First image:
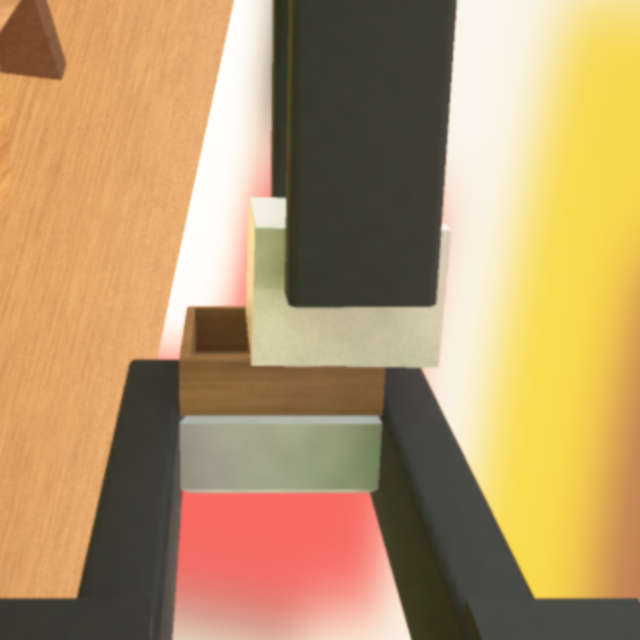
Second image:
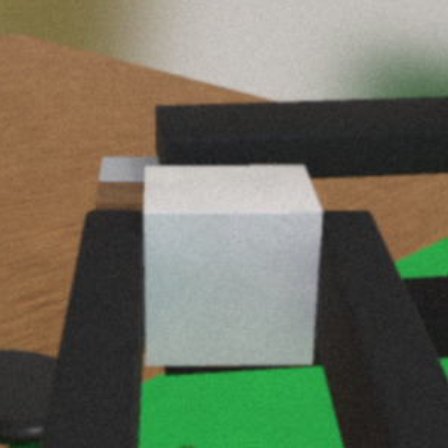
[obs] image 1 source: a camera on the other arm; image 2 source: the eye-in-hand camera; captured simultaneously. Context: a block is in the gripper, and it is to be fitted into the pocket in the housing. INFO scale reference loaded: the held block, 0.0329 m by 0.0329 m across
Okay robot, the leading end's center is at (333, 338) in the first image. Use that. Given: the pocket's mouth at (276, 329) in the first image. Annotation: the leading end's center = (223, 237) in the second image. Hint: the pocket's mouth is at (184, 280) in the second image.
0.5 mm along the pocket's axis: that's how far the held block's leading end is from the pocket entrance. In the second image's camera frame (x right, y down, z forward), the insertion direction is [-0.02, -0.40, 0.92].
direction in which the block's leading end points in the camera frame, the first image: [-0.01, 0.95, 0.31]
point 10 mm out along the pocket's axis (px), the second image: (184, 303)
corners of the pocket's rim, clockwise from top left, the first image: (195, 307), (348, 307), (373, 355), (190, 355)
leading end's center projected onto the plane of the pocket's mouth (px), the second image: (222, 236)
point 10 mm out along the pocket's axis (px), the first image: (277, 280)
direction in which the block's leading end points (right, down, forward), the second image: [-0.03, -0.39, 0.92]
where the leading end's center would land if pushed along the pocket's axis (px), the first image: (333, 341)
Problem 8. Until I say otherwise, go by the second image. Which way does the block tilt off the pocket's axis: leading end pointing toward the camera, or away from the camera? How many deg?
1° away
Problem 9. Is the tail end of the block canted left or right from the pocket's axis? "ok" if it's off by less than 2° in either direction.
ok
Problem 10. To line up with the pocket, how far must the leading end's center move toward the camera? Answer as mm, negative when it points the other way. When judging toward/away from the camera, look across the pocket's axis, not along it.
-10
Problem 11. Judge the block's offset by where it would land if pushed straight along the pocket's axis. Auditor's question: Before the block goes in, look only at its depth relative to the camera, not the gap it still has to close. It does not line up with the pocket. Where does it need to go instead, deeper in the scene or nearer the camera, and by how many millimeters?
Deeper in the scene, 10 mm
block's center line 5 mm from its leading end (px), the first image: (335, 313)
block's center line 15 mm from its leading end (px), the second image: (227, 269)
